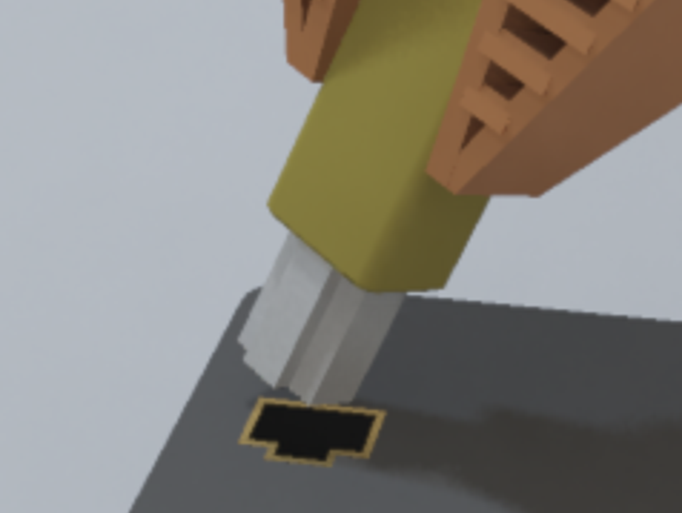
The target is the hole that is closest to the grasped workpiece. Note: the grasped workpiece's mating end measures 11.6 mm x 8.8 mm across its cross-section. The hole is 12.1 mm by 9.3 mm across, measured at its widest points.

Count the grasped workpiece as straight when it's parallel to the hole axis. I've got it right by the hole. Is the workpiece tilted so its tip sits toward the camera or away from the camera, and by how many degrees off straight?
Tip toward the camera, 6°
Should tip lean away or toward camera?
away
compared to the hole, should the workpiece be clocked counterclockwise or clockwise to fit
counterclockwise
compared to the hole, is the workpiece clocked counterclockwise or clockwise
clockwise
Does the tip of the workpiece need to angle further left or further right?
Further right
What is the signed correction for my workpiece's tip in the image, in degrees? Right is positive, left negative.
26°
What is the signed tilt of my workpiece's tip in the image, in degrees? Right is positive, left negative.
-26°
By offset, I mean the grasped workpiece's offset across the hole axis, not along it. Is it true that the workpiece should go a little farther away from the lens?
No
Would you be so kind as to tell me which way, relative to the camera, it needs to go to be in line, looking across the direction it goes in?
Toward the camera
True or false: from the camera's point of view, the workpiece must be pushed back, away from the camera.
False
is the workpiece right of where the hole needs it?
no
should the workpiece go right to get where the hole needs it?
yes
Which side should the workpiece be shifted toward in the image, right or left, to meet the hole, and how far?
Right, 2 mm
